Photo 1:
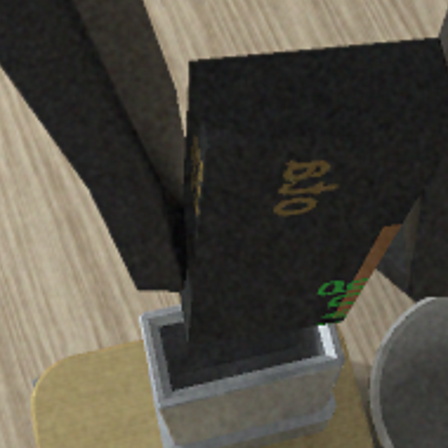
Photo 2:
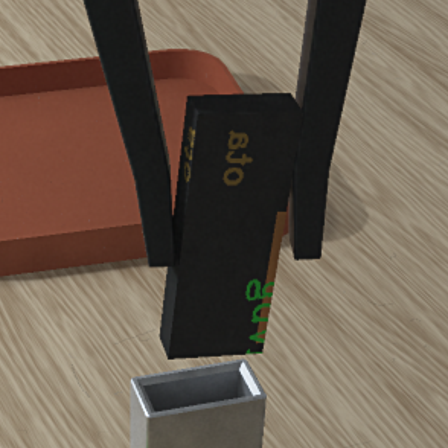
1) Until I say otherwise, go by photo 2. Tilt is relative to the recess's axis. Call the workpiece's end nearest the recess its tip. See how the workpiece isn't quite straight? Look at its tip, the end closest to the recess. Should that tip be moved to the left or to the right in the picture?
Right
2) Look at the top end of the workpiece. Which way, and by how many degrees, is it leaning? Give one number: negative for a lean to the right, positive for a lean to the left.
-4°
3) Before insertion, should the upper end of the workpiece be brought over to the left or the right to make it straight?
left
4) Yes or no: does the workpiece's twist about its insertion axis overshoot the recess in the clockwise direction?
Yes
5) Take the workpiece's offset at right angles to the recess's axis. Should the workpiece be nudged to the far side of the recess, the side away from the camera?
No
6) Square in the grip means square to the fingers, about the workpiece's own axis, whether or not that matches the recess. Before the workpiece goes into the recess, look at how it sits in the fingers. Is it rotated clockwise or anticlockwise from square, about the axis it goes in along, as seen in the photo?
It's rotated anticlockwise from square.
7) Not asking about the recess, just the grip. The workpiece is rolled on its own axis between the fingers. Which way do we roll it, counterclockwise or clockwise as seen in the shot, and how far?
Clockwise, 12°
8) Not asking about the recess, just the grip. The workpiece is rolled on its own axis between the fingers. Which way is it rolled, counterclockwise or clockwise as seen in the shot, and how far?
Counterclockwise, 12°
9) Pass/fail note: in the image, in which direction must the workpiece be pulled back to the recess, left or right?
Left
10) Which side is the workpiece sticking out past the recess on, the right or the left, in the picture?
right
